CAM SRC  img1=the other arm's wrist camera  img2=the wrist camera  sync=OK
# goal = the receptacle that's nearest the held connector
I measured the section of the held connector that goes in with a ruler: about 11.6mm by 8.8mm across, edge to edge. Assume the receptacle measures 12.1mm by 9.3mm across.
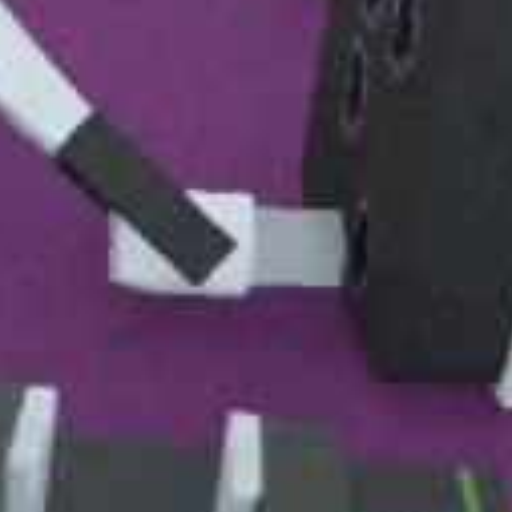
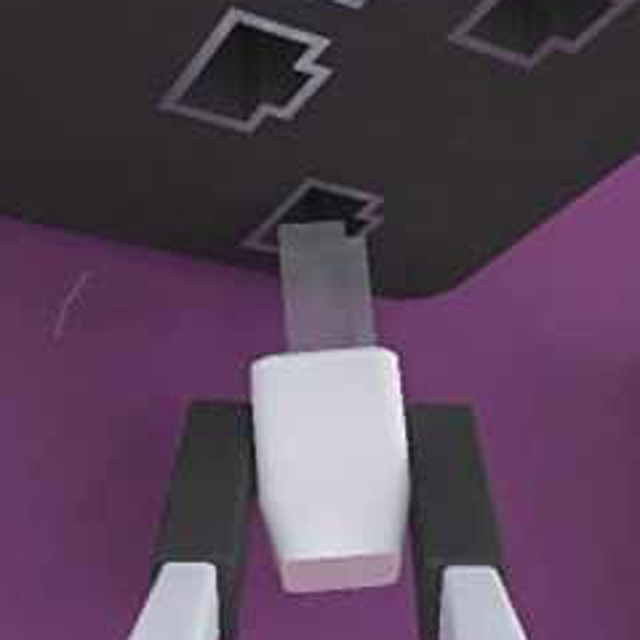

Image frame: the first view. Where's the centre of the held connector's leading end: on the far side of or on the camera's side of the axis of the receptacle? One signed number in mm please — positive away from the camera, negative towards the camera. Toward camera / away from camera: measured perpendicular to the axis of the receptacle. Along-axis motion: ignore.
0.2

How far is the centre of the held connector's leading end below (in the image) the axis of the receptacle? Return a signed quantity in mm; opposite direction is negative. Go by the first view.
0.0

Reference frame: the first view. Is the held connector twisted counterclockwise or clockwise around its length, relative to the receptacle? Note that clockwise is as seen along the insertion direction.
Counterclockwise

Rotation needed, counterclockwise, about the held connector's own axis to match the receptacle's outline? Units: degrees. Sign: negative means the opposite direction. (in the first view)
-32
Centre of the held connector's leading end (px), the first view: (337, 249)
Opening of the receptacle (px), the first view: (358, 249)
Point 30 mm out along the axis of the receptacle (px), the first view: (168, 243)
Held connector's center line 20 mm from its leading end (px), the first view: (210, 244)
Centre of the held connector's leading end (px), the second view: (311, 250)
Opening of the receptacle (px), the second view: (311, 222)
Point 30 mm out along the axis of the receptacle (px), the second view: (335, 489)
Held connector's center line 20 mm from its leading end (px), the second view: (327, 427)
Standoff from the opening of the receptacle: 3.4 mm
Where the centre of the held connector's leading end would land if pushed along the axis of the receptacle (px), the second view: (309, 222)
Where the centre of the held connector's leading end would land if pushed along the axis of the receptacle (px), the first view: (358, 249)
